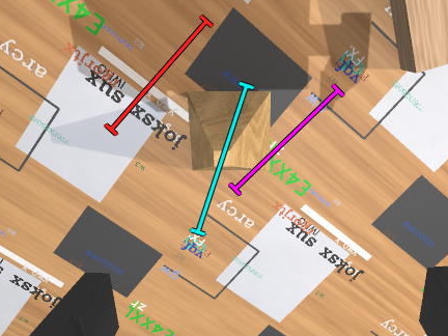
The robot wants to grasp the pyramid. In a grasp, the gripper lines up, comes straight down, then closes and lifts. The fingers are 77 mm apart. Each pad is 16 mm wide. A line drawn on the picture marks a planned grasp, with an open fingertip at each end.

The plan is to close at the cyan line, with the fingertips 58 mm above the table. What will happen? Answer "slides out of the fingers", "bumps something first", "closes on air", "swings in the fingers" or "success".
closes on air
